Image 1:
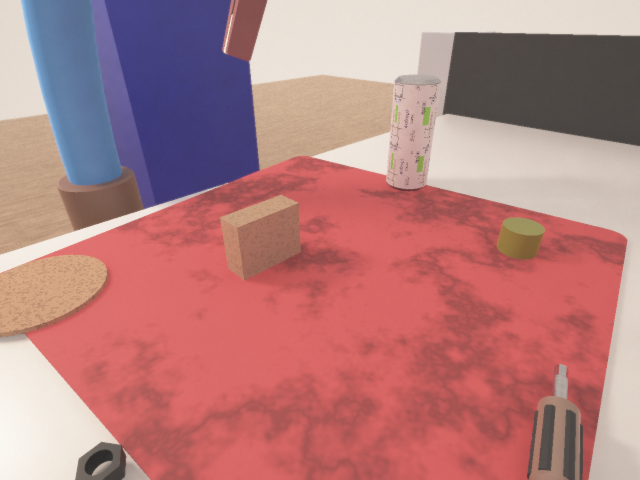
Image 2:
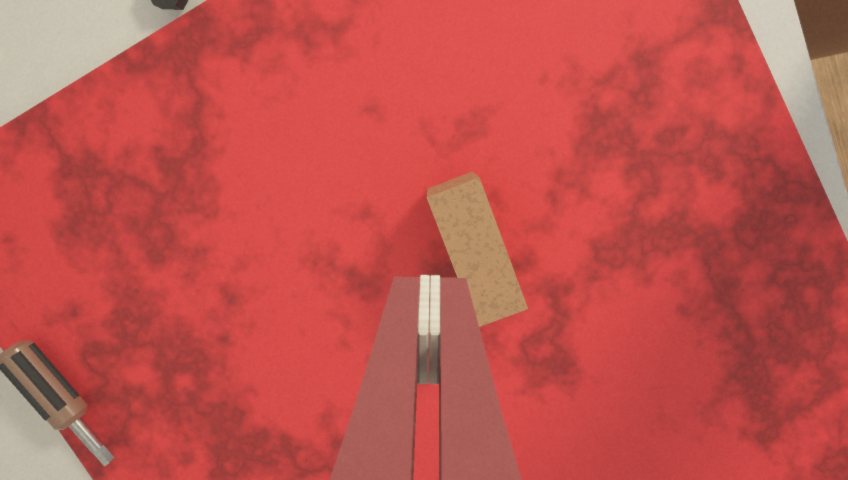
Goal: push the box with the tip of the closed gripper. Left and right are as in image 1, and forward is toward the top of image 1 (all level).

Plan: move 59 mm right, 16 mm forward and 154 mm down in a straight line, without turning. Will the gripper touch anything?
No.
